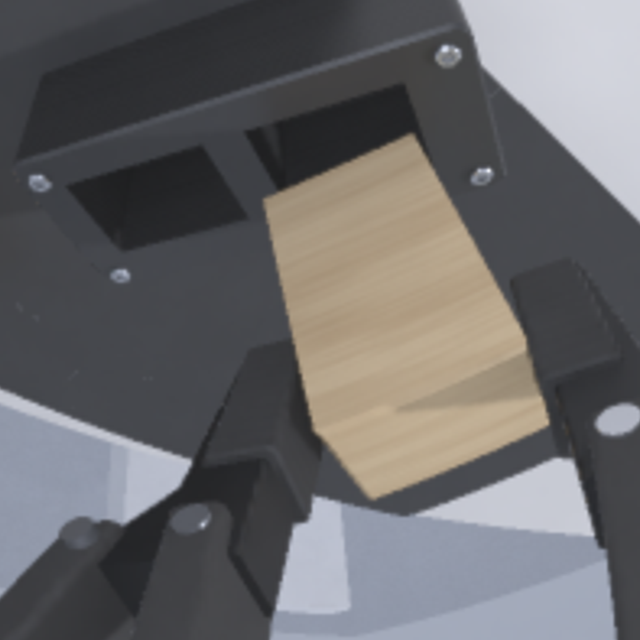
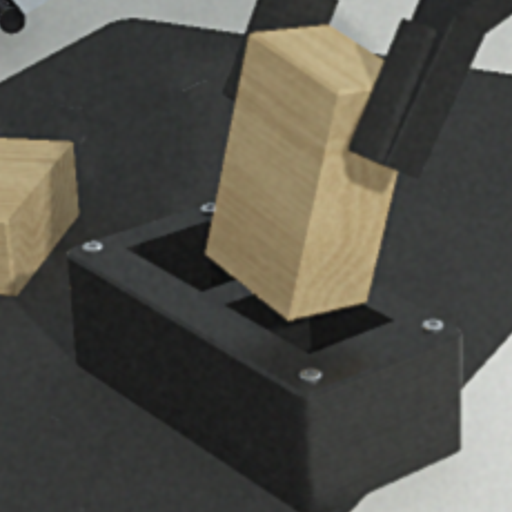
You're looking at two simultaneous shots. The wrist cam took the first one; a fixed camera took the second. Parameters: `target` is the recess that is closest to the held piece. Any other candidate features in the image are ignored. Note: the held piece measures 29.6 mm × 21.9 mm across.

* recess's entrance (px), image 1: [342, 149]
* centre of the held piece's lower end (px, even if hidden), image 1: [357, 206]
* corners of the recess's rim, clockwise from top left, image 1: [243, 131], [404, 81], [433, 165], [287, 208]
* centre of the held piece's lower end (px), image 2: [285, 280]
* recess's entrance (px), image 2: [308, 312]
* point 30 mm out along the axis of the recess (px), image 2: [304, 188]
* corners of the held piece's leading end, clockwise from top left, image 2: [210, 257], [282, 243], [360, 303], [287, 320]
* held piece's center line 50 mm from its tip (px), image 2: [330, 72]
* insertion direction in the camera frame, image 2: [0.00, 0.92, 0.40]
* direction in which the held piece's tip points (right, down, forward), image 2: [-0.23, 0.88, 0.41]
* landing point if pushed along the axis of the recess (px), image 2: [286, 321]
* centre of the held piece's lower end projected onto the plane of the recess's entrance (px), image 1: [351, 169]
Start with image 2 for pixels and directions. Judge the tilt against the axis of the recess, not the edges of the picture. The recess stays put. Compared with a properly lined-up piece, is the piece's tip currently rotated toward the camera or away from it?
The tip is rotated 3° away from the camera.
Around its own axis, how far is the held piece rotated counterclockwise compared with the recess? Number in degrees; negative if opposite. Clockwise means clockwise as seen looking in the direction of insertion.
1
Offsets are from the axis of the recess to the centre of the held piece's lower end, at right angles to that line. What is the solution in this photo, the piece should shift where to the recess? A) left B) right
B
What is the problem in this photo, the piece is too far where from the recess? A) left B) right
A
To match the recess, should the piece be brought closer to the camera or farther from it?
Farther
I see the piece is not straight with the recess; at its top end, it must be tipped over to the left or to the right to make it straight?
It must be tipped to the left.
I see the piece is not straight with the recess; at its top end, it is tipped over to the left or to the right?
It is tipped to the right.
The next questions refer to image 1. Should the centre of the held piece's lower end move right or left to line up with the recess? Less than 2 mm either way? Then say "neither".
neither
